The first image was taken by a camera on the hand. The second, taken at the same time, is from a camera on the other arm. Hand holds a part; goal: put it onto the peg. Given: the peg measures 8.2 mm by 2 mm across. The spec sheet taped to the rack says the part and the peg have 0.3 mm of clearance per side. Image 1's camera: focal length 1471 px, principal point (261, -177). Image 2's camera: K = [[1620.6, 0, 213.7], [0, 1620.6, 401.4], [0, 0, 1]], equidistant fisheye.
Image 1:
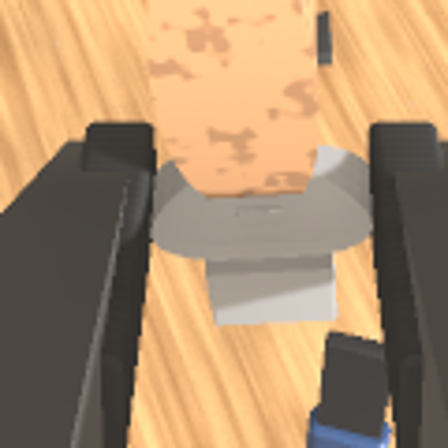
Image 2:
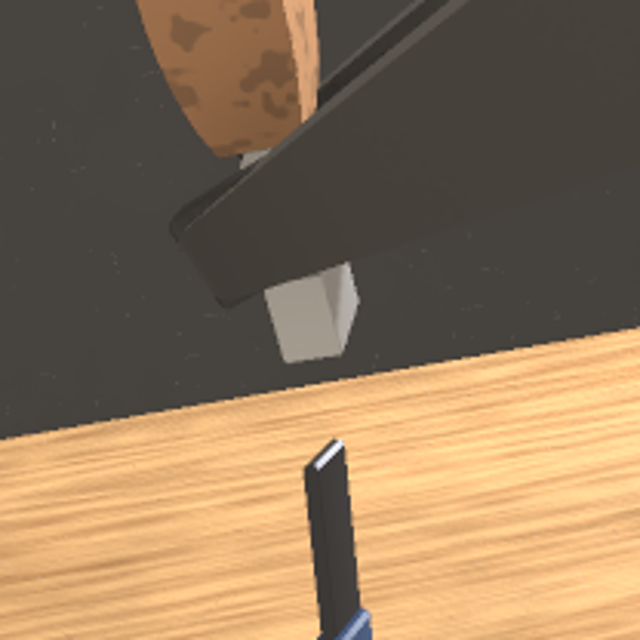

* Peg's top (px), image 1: (361, 343)
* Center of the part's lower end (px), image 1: (276, 297)
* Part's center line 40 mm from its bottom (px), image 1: (234, 25)
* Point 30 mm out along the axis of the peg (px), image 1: (381, 207)
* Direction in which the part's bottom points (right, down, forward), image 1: [0.09, 0.78, 0.62]
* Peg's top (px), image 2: (323, 451)
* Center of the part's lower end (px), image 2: (323, 332)
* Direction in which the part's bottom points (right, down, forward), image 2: [0.27, 0.86, 0.43]
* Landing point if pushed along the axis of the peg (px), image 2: (339, 489)
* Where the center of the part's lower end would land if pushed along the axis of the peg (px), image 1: (272, 373)

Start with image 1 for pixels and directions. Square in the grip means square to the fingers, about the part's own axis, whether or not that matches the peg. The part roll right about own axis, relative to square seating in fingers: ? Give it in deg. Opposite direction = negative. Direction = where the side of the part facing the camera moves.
0

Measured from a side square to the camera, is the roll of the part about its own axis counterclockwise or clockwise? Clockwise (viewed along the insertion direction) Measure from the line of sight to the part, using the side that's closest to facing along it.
Clockwise

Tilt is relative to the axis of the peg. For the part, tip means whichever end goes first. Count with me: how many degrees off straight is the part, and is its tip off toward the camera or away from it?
7 degrees, toward the camera.

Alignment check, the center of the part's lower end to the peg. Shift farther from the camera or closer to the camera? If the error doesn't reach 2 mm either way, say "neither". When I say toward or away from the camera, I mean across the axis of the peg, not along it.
Farther

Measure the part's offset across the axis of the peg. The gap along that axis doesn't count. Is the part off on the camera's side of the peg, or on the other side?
the camera's side

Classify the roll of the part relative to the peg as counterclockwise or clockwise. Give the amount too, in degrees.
Counterclockwise, 14°

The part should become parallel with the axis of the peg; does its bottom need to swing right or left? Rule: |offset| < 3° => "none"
Left

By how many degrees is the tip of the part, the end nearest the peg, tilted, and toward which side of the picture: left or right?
7° to the right
